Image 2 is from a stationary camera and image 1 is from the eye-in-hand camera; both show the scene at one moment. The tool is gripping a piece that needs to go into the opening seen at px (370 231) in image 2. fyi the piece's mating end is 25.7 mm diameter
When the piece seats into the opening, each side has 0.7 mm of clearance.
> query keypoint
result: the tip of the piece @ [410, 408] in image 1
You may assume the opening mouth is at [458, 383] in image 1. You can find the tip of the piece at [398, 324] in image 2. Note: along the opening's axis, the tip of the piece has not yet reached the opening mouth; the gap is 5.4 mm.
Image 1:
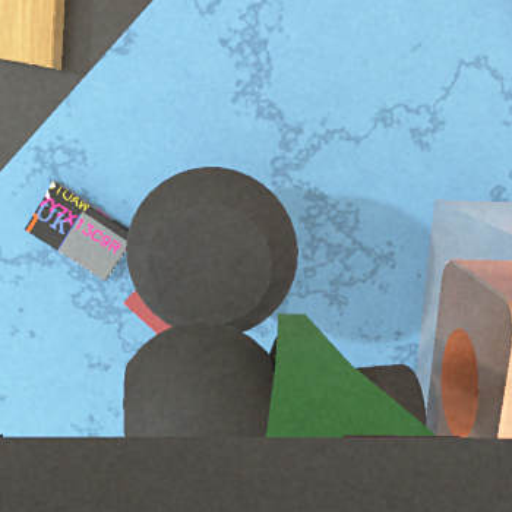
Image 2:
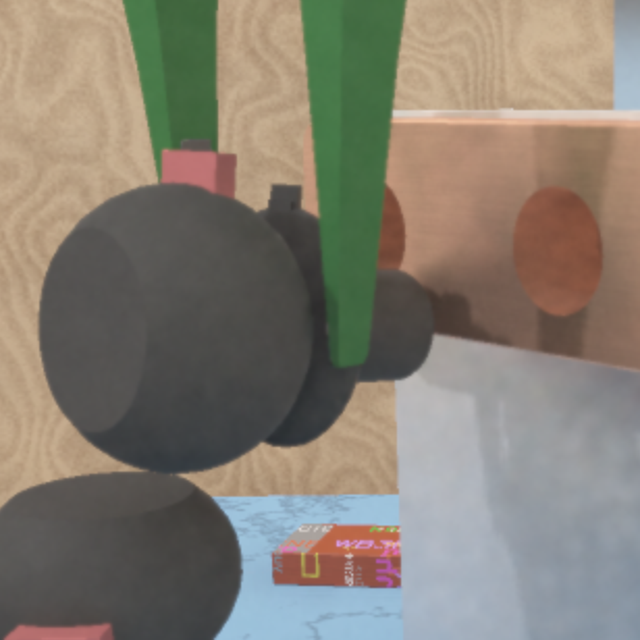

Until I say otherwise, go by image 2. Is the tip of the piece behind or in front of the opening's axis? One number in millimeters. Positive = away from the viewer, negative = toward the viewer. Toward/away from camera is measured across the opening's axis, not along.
-13.3
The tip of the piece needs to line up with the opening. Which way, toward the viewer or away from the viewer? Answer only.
away
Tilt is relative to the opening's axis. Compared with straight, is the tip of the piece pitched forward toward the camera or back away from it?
The tip is pitched back away from the camera.
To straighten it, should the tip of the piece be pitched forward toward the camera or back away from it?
The tip should be pitched forward toward the camera.
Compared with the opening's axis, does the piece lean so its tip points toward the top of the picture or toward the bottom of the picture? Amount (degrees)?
5.8° down
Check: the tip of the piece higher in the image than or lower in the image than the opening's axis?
lower
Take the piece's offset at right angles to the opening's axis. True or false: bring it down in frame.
False
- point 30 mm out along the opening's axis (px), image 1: [336, 382]
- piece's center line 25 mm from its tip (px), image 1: [323, 417]
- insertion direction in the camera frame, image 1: [1.00, 0.02, 0.07]
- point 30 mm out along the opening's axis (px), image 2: [261, 240]
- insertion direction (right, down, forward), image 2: [0.68, -0.13, 0.72]
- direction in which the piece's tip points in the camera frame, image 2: [0.64, -0.03, 0.77]
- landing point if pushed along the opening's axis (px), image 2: [416, 322]
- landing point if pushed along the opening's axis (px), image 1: [428, 408]
